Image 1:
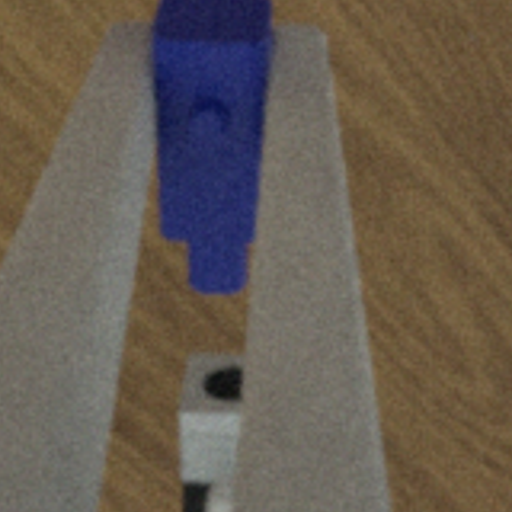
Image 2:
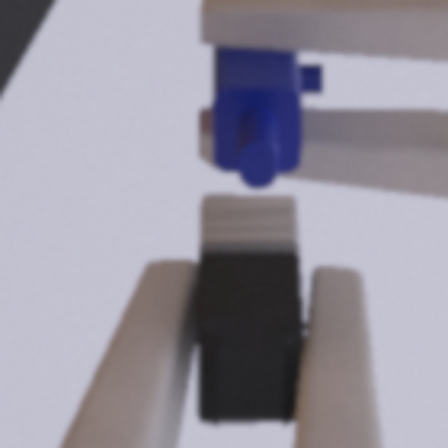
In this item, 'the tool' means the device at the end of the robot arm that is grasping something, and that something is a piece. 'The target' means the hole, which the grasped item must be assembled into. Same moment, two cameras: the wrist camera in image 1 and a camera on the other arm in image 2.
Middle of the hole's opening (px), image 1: (235, 383)
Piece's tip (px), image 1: (218, 281)
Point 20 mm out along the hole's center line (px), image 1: (233, 222)
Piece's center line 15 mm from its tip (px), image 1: (215, 151)
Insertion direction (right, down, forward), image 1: [-0.05, 0.86, 0.51]
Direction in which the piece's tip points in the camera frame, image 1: [-0.05, 0.86, 0.51]
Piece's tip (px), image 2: (258, 166)
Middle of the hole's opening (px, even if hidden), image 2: (249, 243)
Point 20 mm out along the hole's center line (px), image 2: (247, 151)
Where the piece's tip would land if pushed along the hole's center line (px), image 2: (259, 230)
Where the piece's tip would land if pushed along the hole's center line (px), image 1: (220, 390)
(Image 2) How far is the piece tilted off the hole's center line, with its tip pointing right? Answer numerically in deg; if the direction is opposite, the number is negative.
0
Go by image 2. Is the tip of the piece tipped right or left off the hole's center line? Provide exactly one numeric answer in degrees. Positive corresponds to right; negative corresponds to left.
0
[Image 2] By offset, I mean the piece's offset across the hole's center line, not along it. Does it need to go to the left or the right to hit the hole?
left
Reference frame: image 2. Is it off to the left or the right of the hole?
right
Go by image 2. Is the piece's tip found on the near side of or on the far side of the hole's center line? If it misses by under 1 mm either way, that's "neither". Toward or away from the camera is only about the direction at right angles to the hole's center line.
Near side
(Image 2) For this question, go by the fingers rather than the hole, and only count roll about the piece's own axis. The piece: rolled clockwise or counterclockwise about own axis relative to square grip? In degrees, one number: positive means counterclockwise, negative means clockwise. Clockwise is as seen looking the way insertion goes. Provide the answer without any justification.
-2
